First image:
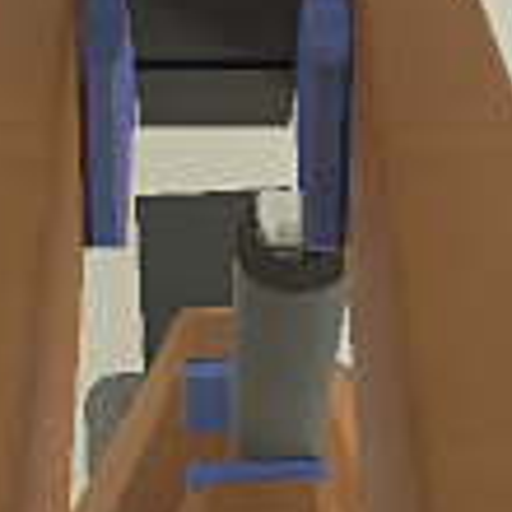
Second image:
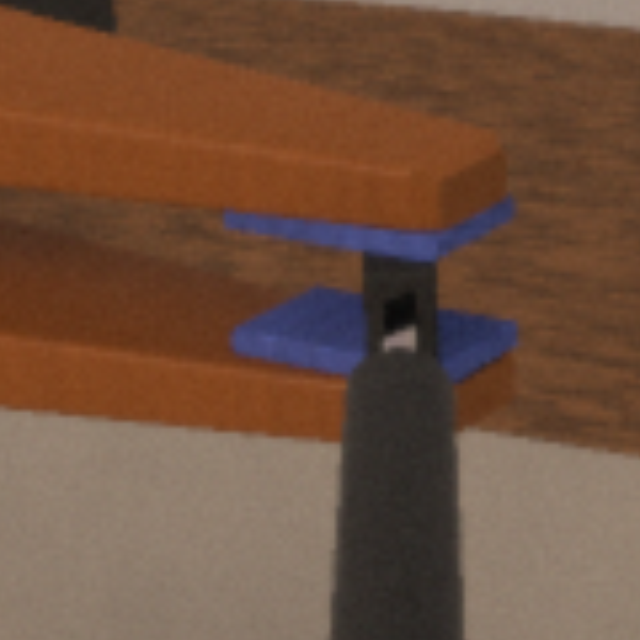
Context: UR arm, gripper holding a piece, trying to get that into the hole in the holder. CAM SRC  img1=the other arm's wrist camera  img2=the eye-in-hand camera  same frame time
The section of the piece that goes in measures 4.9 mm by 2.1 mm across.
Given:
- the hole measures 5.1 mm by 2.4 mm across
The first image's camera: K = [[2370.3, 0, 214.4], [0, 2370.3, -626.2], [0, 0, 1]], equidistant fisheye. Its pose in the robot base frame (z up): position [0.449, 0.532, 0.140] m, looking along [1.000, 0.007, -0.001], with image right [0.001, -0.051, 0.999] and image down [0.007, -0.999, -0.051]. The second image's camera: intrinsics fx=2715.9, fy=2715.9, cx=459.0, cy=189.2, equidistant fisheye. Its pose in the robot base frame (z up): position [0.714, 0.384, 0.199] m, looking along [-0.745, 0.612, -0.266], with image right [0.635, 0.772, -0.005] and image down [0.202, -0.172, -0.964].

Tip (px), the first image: (299, 204)
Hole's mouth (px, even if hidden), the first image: (214, 85)
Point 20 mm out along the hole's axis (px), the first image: (214, 207)
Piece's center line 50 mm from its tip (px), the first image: (279, 403)
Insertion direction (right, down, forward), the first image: [0.00, -0.63, -0.78]
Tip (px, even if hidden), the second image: (400, 362)
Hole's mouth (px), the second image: (401, 326)
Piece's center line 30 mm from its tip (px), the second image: (398, 564)
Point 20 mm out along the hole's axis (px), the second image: (399, 434)
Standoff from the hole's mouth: 20.5 mm
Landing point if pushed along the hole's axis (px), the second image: (402, 257)
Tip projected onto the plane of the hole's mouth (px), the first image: (312, 79)

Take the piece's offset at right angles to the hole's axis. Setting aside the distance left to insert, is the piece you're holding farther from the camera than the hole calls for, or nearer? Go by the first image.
Farther

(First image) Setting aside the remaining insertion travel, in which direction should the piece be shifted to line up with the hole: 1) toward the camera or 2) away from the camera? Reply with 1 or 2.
1
